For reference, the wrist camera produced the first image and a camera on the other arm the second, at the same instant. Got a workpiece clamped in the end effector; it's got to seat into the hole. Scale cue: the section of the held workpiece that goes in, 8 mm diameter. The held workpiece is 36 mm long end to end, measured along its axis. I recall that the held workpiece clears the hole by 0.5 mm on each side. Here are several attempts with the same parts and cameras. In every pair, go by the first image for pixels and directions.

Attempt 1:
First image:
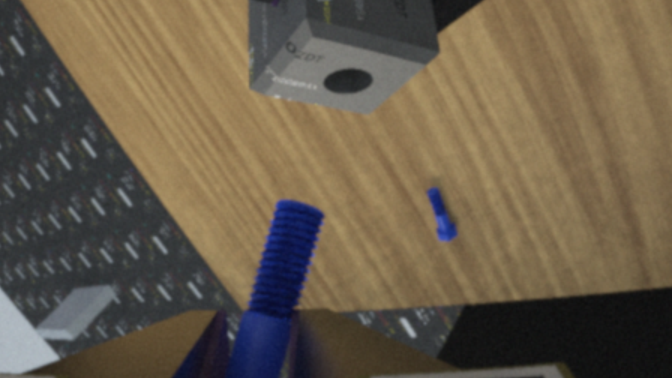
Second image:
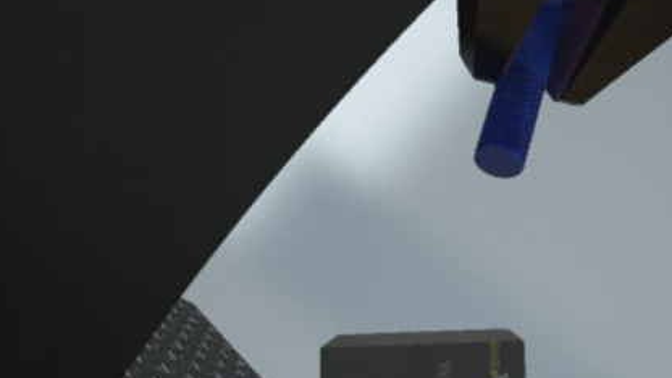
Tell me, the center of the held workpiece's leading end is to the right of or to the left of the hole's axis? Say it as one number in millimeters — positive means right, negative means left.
-9
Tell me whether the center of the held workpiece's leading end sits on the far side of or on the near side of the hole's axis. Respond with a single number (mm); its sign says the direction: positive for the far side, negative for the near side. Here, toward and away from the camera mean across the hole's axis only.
-8
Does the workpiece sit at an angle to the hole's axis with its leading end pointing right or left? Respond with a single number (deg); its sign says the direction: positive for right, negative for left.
19
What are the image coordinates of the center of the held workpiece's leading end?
[301, 208]
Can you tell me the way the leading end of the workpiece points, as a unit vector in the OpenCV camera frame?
[0.27, -0.93, 0.25]

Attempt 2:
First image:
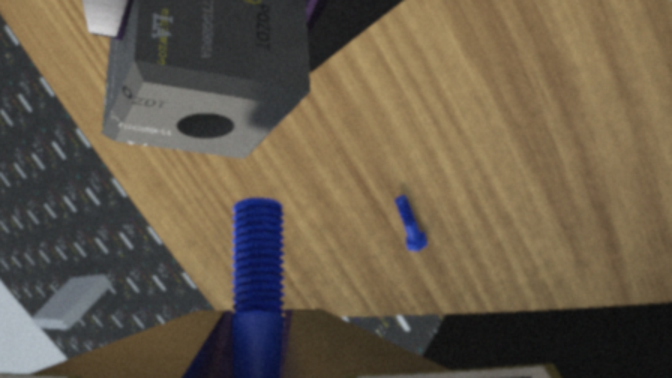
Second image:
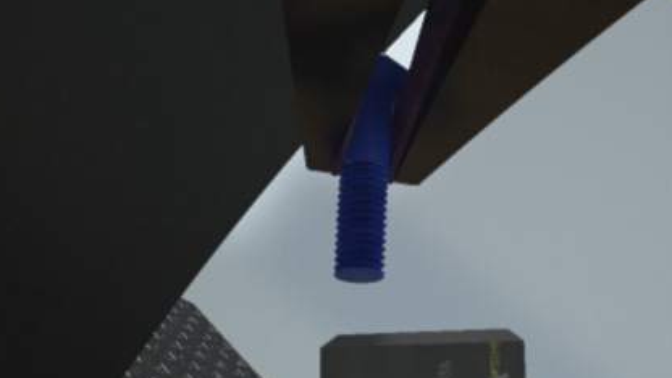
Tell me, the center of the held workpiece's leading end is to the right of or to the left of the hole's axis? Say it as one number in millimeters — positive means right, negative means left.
8
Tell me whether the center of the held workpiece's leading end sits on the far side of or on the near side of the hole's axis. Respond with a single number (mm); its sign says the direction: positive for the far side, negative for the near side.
6
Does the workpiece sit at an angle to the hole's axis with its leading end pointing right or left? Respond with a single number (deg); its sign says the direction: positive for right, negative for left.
2
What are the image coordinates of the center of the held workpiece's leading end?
[258, 205]
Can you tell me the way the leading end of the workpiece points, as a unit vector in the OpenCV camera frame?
[-0.02, -0.94, 0.33]

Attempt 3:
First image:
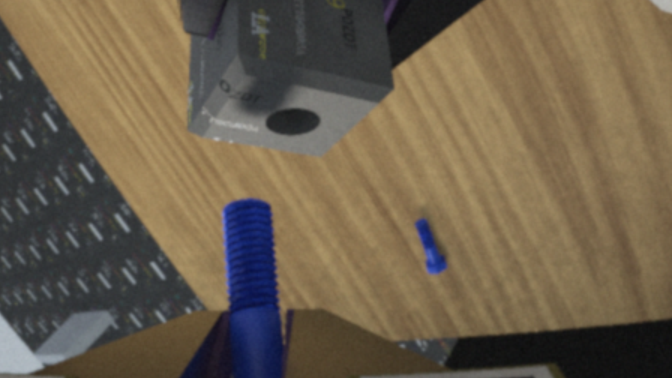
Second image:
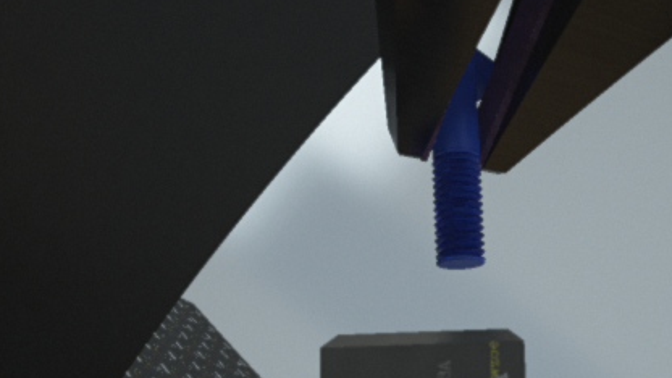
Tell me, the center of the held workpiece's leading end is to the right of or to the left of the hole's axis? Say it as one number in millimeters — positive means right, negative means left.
-8
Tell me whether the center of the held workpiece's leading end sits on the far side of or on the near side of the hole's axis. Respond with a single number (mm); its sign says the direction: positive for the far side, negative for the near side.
3
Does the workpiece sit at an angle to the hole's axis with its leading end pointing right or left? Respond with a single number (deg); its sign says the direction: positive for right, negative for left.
-2
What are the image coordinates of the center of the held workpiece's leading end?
[247, 208]
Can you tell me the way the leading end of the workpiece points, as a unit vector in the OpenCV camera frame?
[-0.10, -0.91, 0.40]

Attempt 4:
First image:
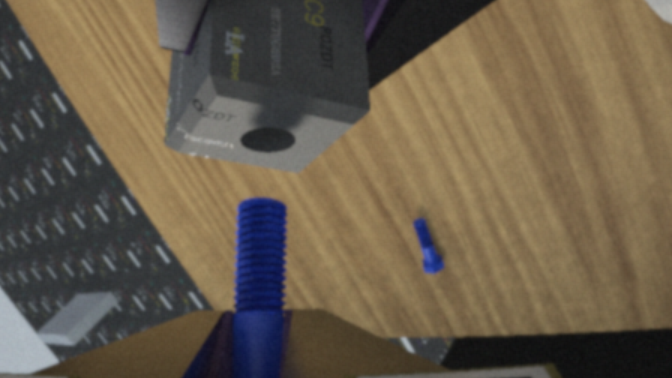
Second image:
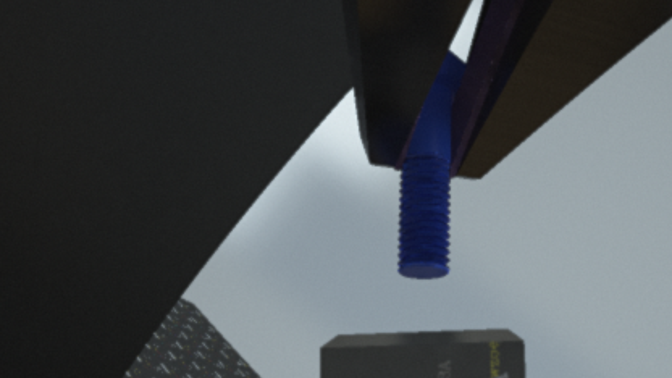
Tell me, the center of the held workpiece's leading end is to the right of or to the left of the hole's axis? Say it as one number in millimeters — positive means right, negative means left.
-1
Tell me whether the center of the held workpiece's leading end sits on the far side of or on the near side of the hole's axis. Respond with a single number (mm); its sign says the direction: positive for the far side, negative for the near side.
1
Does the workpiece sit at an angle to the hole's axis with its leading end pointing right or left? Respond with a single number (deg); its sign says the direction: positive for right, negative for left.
2
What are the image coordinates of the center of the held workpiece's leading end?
[262, 206]
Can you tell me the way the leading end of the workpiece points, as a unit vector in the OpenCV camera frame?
[0.00, -0.94, 0.35]

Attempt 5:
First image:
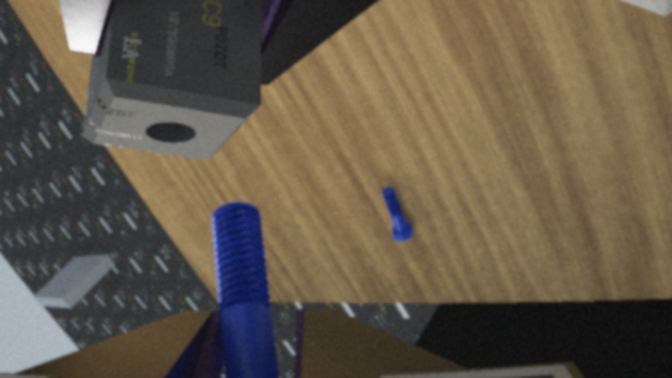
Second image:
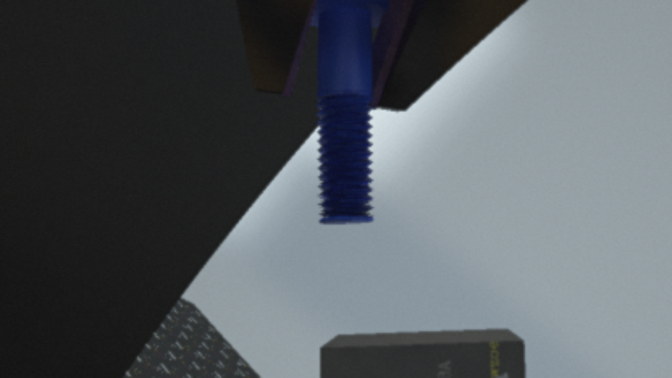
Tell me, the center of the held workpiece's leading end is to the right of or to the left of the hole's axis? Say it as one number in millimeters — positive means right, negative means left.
11
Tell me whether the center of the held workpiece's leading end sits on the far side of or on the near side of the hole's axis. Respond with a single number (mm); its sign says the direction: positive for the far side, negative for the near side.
-5
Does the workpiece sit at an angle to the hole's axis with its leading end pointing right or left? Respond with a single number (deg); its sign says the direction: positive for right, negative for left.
-4
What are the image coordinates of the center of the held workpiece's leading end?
[235, 214]
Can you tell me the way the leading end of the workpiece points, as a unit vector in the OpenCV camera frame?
[-0.14, -0.84, 0.52]
